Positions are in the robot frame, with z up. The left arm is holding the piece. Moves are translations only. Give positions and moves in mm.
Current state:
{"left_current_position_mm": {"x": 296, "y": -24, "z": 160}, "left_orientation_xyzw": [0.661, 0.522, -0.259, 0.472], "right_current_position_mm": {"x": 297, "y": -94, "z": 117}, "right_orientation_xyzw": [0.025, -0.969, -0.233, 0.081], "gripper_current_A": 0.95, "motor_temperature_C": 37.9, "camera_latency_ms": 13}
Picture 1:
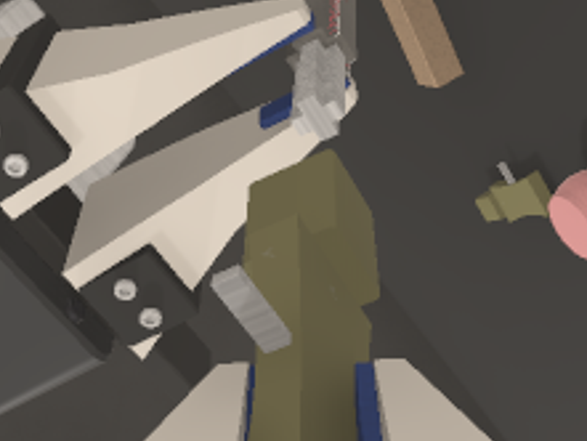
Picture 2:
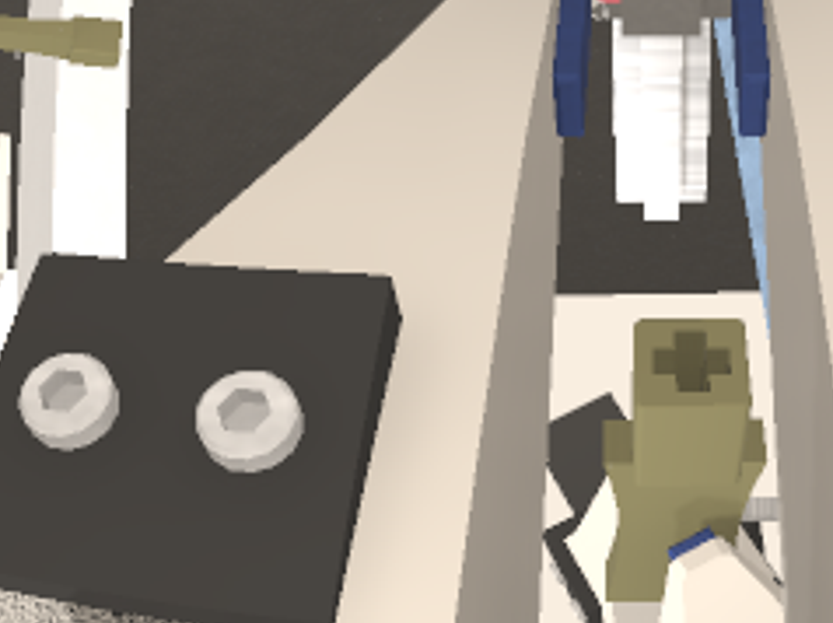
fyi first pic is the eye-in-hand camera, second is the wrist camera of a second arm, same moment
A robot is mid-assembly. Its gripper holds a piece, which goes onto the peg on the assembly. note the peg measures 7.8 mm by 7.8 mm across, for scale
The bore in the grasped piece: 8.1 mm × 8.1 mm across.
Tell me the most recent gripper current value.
0.95 A
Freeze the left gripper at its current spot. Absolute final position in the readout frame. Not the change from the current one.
{"x": 296, "y": -24, "z": 160}
